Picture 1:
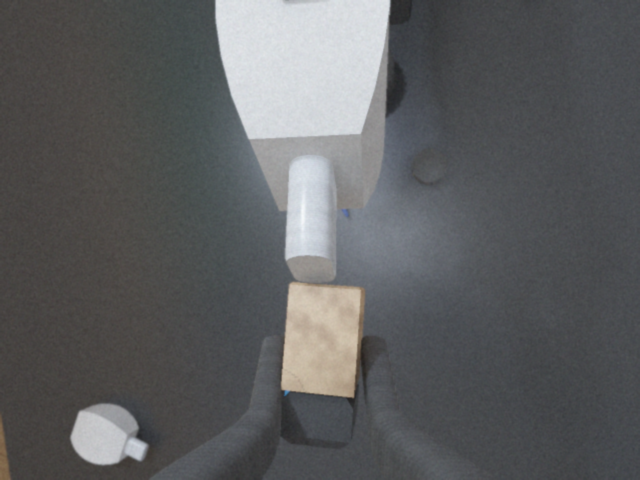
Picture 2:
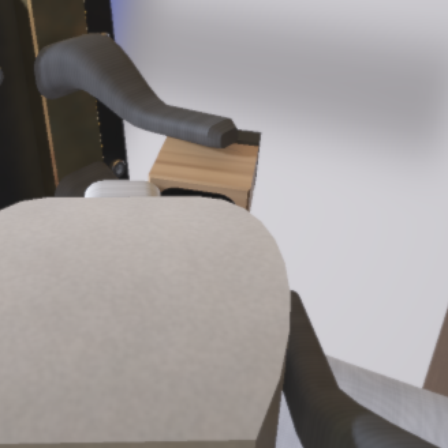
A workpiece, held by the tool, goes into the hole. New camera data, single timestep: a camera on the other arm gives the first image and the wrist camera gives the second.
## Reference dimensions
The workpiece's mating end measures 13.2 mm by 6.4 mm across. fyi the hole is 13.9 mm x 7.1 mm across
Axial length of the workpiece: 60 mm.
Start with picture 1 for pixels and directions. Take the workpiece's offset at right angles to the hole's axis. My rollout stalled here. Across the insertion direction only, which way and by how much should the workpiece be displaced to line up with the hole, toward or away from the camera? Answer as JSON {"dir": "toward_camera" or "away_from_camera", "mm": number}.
{"dir": "away_from_camera", "mm": 12}

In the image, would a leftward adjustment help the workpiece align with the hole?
No

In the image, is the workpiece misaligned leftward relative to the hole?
Yes

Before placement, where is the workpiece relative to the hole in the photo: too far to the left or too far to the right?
It's too far to the left.

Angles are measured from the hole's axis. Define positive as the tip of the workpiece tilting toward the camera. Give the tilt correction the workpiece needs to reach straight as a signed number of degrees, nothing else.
-16

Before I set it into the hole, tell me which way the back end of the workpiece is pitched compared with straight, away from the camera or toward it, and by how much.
Away from the camera by 16°

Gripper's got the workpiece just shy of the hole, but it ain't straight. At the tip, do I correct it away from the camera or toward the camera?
Away

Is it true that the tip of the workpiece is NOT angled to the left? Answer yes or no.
yes

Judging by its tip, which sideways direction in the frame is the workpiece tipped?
Right

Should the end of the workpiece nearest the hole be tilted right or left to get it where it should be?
left
